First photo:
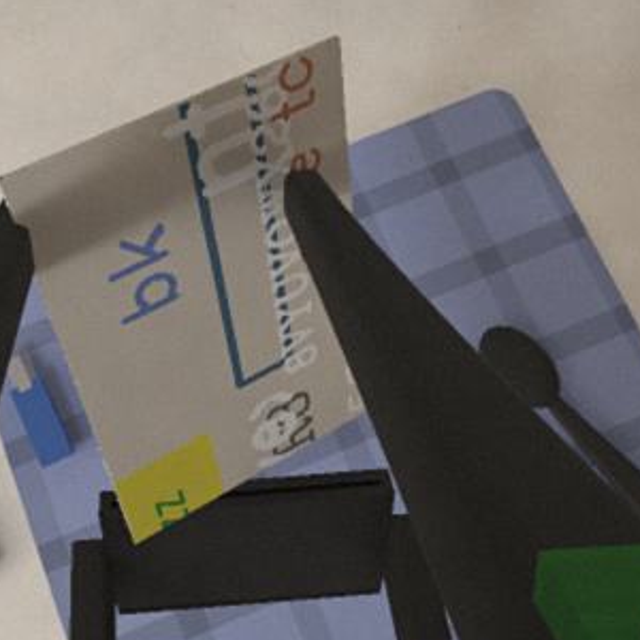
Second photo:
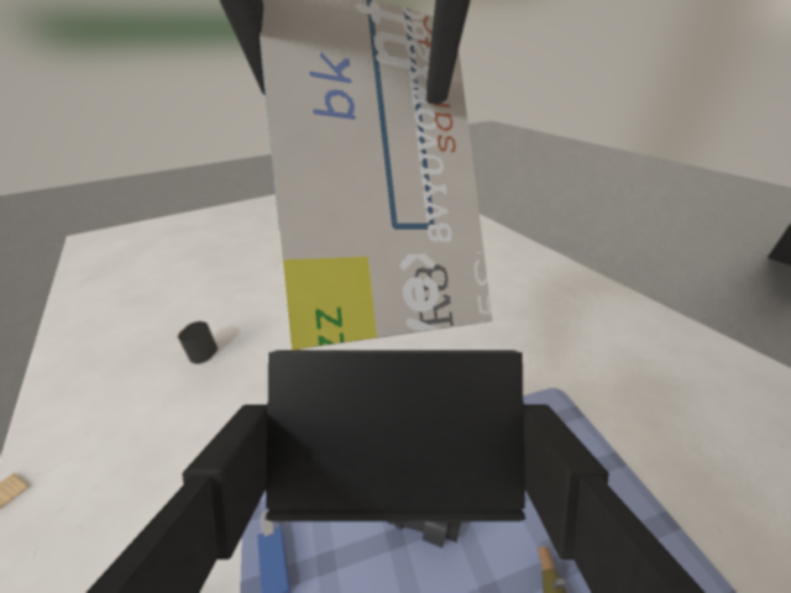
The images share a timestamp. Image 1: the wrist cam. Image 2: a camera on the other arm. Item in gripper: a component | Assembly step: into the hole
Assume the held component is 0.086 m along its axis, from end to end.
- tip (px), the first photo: (254, 473)
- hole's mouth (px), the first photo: (245, 492)
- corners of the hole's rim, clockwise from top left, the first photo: (115, 499), (374, 478), (376, 484), (114, 505)
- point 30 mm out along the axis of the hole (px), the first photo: (242, 391)
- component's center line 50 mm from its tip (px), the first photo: (217, 291)
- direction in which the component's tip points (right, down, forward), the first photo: [0.18, 0.78, 0.59]
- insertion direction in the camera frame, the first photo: [0.07, 0.80, 0.60]
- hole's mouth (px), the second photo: (395, 351)
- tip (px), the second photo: (404, 334)
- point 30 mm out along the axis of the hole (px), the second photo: (395, 227)
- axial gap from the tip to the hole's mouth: 3.9 mm
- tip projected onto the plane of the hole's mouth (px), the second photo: (404, 350)
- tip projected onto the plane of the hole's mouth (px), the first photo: (255, 485)
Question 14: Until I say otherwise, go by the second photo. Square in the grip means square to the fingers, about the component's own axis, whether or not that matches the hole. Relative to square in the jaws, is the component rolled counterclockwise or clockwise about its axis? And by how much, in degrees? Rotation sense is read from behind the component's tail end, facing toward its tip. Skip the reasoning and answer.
counterclockwise, 25°
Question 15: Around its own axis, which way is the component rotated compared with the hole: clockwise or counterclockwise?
counterclockwise
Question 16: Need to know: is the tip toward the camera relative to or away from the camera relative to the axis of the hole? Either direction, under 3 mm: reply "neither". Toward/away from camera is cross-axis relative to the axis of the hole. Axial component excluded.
neither
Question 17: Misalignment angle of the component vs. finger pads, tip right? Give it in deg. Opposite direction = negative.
9
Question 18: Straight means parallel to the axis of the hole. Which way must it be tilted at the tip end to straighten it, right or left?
left
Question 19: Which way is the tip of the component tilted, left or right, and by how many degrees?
Right, 6 degrees
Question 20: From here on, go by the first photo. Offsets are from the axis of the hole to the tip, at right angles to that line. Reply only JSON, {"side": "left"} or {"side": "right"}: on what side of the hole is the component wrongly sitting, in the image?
{"side": "right"}
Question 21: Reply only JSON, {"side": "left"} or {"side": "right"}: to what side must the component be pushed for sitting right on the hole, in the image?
{"side": "left"}
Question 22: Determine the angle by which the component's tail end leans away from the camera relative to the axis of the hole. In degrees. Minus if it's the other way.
-1
